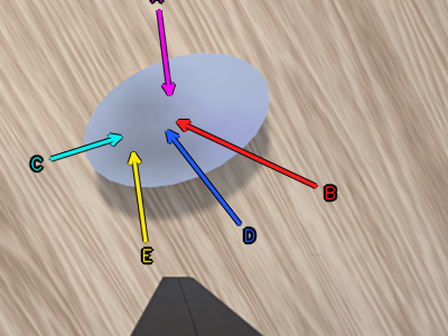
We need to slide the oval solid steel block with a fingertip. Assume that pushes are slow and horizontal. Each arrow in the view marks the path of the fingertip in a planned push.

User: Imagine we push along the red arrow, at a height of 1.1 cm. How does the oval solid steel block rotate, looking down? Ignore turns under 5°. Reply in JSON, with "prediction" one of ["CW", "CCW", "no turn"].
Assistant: {"prediction": "no turn"}
